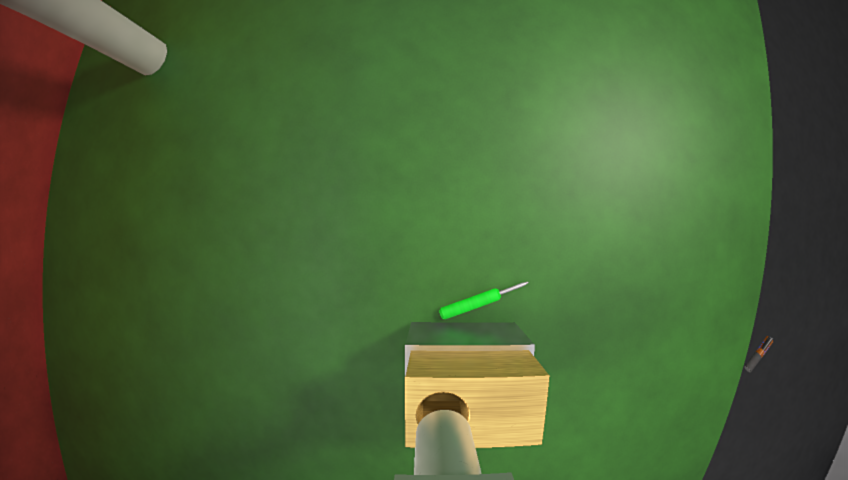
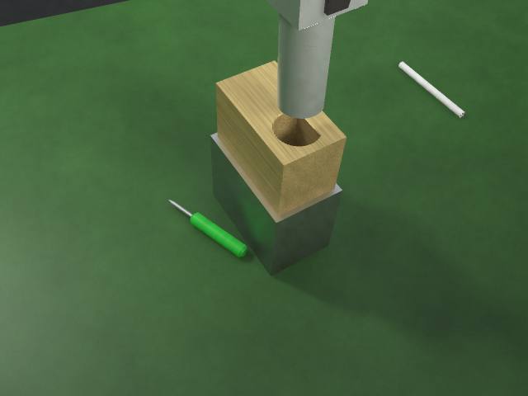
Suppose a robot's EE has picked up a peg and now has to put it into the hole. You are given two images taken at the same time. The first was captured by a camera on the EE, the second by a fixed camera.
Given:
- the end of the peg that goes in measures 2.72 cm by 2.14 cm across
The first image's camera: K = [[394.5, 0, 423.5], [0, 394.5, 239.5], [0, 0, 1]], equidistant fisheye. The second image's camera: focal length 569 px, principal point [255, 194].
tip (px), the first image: [443, 434]
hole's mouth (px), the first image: [442, 415]
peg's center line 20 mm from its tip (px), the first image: [445, 454]
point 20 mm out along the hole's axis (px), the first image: [443, 433]
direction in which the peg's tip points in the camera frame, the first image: [0.00, 0.01, 1.00]
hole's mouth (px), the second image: [297, 127]
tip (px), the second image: [300, 101]
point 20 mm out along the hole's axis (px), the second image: [300, 102]
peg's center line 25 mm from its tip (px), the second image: [303, 65]
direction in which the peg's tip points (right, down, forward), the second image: [0.00, 0.61, 0.79]
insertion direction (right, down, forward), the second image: [-0.03, 0.60, 0.80]
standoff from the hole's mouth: 21.1 mm
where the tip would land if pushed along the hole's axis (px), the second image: [297, 127]
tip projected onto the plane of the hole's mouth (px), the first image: [442, 415]
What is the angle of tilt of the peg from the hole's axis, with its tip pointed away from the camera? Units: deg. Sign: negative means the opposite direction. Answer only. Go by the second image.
0
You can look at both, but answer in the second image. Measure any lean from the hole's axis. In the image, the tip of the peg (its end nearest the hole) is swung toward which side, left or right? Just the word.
right
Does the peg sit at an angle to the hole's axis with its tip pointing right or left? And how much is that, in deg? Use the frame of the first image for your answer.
1° left
